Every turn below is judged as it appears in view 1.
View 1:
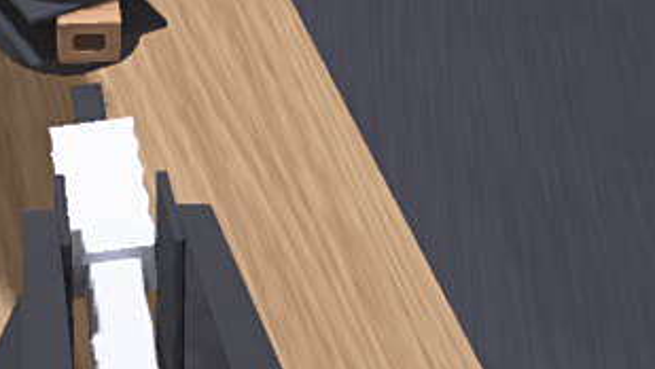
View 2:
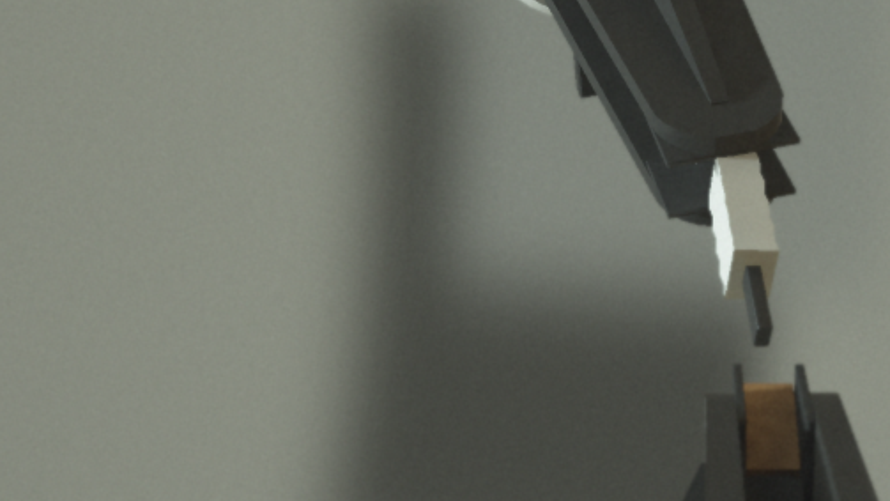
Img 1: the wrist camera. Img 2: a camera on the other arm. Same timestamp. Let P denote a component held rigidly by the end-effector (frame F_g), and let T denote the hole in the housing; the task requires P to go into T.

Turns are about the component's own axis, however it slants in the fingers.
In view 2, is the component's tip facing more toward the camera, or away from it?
toward

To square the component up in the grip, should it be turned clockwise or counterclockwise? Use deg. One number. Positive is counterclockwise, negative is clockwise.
-6.3
